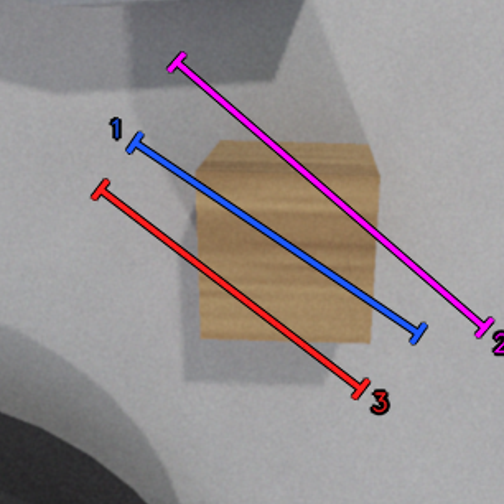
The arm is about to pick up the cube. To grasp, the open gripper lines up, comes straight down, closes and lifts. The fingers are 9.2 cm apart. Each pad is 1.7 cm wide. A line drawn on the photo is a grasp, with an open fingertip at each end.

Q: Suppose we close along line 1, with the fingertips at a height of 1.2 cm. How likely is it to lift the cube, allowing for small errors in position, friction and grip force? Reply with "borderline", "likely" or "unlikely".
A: likely
